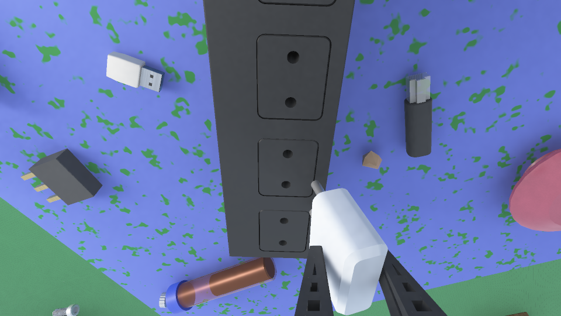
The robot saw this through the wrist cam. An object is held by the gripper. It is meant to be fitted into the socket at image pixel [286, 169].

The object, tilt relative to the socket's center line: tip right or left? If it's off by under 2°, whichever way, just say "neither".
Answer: Left

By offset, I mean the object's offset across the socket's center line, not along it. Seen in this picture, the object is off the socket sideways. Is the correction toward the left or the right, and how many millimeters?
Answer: Toward the left, 12.5 mm

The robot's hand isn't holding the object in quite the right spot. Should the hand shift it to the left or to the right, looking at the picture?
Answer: It should shift it to the left.

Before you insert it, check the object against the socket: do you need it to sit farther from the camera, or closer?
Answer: Closer

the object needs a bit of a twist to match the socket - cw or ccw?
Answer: cw

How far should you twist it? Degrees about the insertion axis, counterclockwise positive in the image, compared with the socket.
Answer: -2

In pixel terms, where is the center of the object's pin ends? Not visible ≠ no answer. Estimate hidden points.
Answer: [313, 197]

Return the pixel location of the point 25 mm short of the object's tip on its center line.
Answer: [334, 234]

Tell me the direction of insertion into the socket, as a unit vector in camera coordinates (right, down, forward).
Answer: [0.01, -0.56, 0.83]

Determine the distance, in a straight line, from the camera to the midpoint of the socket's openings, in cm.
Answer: 14.5 cm

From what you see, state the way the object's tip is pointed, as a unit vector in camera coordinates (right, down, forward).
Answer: [-0.28, -0.54, 0.80]

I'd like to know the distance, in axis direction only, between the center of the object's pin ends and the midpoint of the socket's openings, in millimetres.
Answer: 3.8 mm

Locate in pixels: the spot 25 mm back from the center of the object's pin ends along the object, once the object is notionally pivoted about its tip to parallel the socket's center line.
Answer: [318, 236]

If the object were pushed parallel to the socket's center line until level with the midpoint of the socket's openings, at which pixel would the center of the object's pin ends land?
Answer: [313, 192]

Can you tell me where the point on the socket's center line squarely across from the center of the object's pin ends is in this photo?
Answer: [286, 174]
